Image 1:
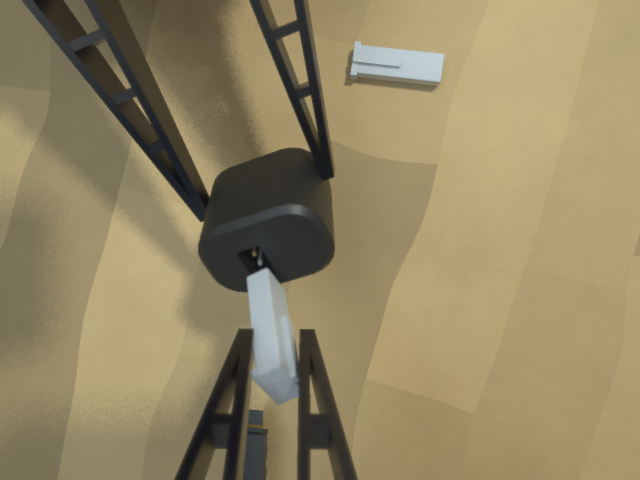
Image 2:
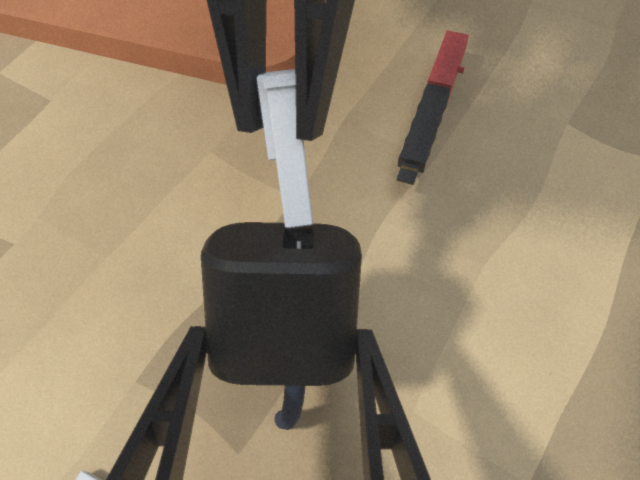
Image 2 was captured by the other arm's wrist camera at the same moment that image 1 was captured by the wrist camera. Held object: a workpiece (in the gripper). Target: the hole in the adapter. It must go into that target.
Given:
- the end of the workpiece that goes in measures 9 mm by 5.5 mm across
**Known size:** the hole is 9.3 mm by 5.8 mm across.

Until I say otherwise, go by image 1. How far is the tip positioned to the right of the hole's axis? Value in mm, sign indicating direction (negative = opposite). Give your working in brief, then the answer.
Tip at (266, 283), hole at (256, 263)
Gap along the axis ≈ 1.9 mm
Pushed straight in, it lands at (266, 278)
Its miss has a component of 11.1 px to the right
Scale that way ≈ 4.37 px/mm
Offset = 11.1 / 4.37 = 2.5 mm
Answer: 2.5
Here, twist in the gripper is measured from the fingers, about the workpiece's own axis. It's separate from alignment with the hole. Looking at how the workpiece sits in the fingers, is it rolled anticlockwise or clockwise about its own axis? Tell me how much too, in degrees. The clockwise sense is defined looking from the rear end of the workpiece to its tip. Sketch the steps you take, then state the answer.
Across its tip, its midline runs from (255, 288) to (276, 279)
Square in the fingers, that would run from (254, 285) to (277, 282)
So it's rolled about 27° anticlockwise
Answer: 27° anticlockwise
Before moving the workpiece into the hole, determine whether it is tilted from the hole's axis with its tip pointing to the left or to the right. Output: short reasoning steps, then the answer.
Tip at (266, 283)
20 mm back along its center line: (274, 351)
If it were straight, that would be at (260, 352)
The difference has a component of 14.3 px to the right
At about 4.98 px/mm, that's 14.3 / 4.98 = 2.9 mm
Its rear end leans asin(2.9 / 20) = 8° that way, so its tip points to the left
Answer: Left
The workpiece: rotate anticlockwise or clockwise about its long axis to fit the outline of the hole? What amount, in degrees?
4° clockwise
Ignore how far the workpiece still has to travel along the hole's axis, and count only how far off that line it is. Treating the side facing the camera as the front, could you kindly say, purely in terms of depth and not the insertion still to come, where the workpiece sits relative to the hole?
Behind it
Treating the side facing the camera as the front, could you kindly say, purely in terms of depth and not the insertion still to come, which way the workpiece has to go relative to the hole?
Toward the front
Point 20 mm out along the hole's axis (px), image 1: (249, 330)
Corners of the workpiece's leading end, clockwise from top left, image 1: (245, 276), (267, 266), (285, 290), (265, 300)
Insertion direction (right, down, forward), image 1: [-0.02, -0.63, 0.78]
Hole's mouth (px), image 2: (298, 238)
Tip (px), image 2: (298, 219)
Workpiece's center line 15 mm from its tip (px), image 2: (289, 145)
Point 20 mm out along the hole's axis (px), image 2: (299, 136)
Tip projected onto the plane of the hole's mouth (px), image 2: (298, 228)
